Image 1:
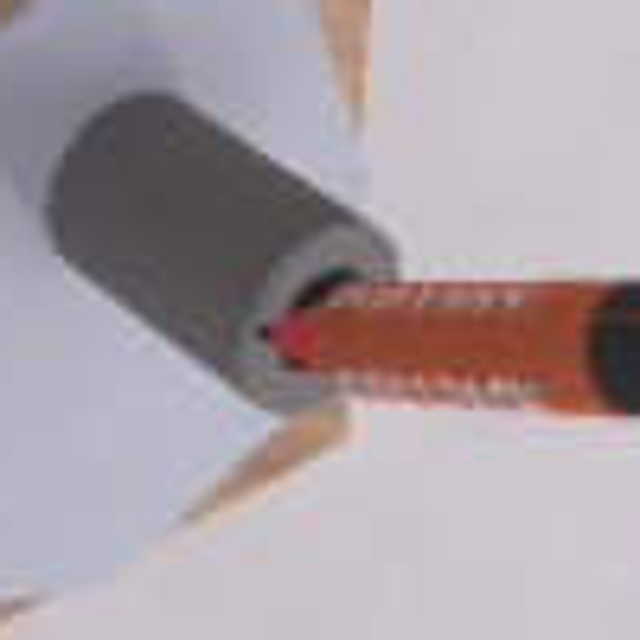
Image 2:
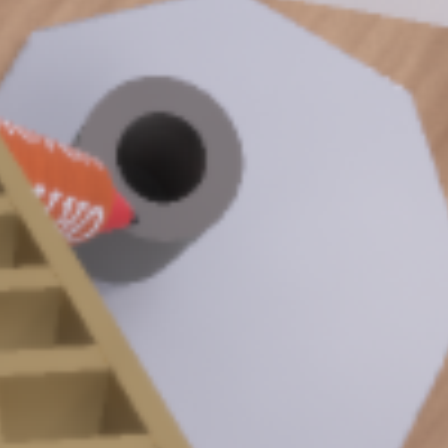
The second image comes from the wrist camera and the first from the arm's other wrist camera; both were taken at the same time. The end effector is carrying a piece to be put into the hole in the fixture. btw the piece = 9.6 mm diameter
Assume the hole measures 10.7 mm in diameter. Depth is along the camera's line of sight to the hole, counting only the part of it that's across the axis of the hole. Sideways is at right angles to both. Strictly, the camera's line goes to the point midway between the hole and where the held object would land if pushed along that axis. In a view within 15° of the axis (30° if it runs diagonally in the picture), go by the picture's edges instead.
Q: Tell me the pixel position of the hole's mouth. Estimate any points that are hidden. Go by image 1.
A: (323, 320)
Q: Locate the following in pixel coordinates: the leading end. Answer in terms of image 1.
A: (260, 333)
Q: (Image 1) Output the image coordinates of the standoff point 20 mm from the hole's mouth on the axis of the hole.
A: (495, 431)
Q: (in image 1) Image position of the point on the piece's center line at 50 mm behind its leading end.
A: (618, 348)
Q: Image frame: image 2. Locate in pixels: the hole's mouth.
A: (161, 157)
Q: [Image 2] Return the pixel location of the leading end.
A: (135, 219)
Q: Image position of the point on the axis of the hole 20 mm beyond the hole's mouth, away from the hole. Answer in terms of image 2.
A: (203, 106)
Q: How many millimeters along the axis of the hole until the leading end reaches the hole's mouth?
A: 0.4 mm
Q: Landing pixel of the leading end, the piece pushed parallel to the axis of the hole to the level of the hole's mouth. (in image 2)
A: (134, 220)
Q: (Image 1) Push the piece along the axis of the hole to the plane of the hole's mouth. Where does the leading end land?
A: (256, 331)
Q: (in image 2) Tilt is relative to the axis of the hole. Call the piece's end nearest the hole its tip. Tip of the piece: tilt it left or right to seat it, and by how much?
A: Left by 34°
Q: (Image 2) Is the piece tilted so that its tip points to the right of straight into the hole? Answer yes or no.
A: yes
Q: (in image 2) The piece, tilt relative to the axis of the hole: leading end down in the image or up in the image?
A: up
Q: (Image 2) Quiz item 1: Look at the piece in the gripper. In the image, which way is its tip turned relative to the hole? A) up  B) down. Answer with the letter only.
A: A
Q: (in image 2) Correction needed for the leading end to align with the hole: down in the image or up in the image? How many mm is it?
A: up, 7.3 mm
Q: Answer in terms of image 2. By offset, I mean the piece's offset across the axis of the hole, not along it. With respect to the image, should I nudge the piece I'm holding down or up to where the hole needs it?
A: up
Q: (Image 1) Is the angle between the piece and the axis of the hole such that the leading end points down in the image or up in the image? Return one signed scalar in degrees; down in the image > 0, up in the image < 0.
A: +15
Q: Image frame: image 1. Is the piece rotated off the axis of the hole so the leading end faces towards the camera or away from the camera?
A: away
